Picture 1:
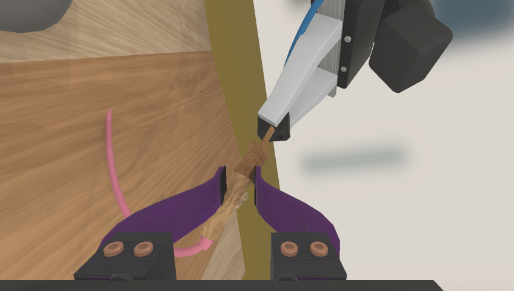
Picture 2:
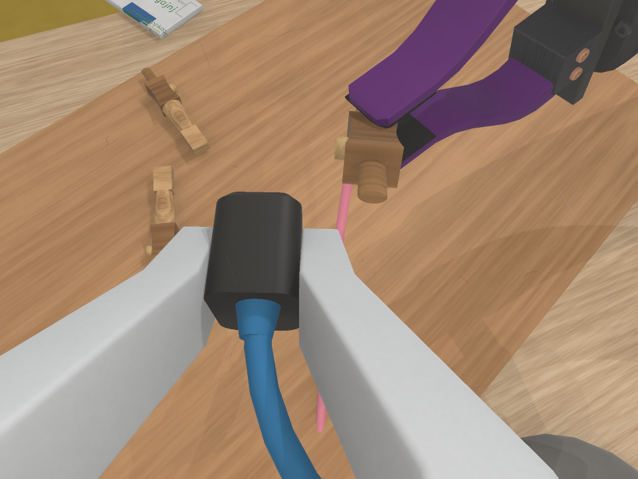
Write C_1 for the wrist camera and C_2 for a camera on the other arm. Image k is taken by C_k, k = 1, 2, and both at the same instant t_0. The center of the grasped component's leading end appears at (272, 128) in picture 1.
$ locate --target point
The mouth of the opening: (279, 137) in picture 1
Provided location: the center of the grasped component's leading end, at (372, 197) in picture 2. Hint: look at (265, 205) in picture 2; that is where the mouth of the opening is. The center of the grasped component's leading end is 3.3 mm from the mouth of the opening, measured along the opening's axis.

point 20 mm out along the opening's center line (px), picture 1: (279, 162)
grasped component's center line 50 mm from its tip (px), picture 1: (233, 195)
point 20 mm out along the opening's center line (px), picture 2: (271, 131)
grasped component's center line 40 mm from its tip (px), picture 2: (371, 128)
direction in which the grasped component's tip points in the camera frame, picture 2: [-0.09, 0.58, -0.81]
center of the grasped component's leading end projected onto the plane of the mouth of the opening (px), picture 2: (373, 210)
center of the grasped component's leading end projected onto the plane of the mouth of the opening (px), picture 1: (272, 124)
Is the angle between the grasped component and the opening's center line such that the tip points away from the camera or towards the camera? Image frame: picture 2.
towards
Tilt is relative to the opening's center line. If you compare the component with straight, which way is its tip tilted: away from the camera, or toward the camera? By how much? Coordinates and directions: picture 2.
Toward the camera, 28 degrees
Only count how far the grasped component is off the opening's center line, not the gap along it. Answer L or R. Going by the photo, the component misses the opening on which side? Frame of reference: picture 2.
R
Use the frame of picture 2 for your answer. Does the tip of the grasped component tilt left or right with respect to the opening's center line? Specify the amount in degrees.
left, 5°
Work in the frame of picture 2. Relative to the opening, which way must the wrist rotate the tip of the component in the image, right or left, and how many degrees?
Right, 5 degrees
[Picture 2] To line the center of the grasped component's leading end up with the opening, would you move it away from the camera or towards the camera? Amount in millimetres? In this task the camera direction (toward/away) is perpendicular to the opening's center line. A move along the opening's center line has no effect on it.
towards, 1 mm
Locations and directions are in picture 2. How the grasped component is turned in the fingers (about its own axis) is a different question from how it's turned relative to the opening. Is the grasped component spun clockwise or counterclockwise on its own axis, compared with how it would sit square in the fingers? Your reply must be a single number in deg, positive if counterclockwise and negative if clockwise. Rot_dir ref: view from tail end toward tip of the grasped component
+15
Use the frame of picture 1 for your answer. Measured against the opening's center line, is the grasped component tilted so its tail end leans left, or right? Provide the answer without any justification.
left
